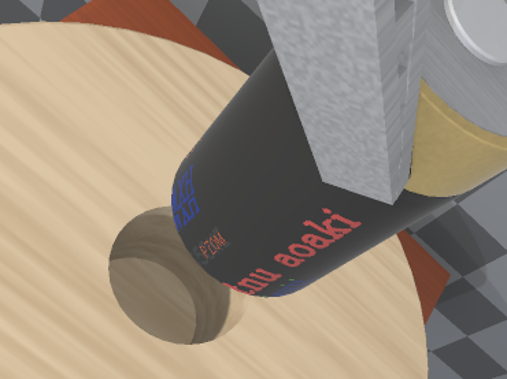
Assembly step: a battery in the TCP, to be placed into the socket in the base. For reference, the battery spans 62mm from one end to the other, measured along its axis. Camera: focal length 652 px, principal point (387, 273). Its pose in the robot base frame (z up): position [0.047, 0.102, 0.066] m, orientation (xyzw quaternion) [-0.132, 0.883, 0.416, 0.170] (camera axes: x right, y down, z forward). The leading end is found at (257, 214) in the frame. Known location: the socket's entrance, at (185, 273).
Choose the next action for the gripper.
It's lined up and straight, so push it straight in.
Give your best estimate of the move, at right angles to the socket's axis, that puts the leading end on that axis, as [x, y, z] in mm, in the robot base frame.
[0.4, -0.3, 0.0]
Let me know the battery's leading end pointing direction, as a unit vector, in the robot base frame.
[0.56, 0.83, 0.00]
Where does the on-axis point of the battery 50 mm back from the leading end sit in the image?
(421, 73)
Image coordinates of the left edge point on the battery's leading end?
(171, 189)
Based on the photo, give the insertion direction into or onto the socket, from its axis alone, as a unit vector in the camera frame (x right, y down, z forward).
[-0.58, 0.30, 0.75]
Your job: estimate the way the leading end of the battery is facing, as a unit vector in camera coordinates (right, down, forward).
[-0.58, 0.30, 0.75]
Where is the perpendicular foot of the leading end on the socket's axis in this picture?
(255, 212)
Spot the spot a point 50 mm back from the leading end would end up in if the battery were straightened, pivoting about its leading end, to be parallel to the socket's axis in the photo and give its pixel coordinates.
(422, 73)
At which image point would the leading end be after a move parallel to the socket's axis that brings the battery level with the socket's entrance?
(186, 274)
